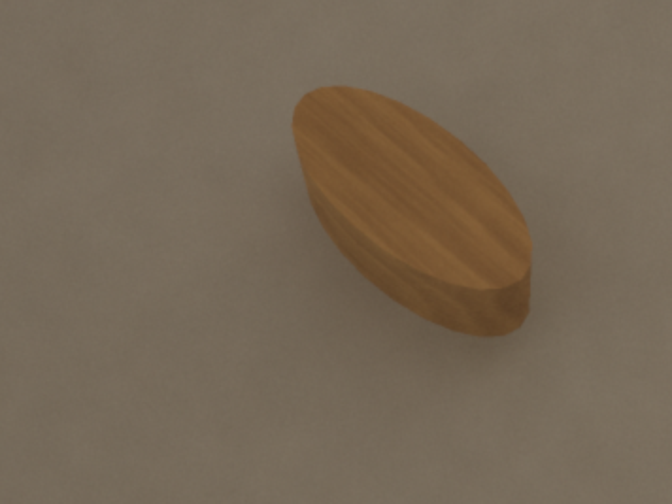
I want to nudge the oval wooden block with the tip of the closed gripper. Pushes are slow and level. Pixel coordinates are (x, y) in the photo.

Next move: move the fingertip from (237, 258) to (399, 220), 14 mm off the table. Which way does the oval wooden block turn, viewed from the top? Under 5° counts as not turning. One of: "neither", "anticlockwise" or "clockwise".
neither

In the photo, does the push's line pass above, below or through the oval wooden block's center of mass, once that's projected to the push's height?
Through it

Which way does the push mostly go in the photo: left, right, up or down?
right
